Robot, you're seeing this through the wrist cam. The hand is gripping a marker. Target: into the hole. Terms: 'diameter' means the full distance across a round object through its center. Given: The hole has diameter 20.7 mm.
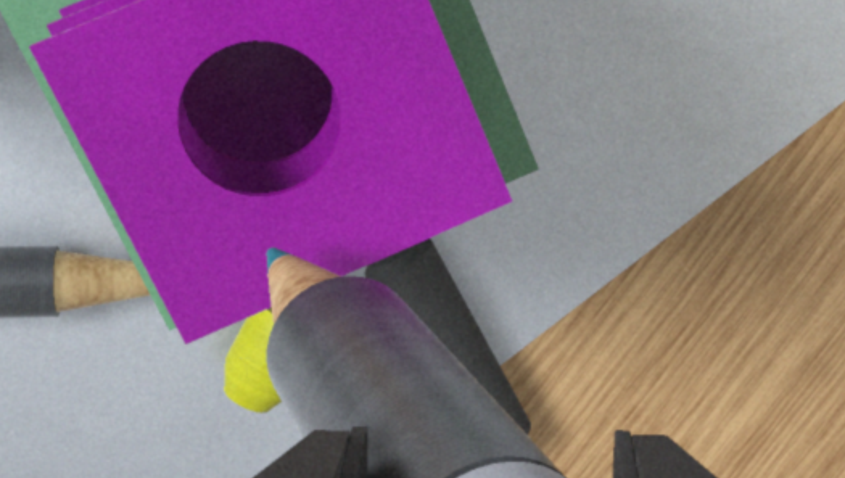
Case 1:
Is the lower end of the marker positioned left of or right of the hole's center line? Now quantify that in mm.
Right, 0.6 mm
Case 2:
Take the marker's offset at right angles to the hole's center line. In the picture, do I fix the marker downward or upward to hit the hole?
Fix it upward in the picture.
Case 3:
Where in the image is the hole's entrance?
(260, 119)
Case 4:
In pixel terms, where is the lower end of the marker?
(272, 253)
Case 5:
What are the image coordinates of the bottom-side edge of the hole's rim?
(265, 196)
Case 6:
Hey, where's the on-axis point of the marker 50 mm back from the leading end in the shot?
(378, 397)
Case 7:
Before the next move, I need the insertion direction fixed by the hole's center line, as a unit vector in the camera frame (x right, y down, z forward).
[-0.22, -0.28, 0.94]
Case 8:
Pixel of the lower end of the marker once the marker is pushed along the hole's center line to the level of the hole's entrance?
(271, 234)
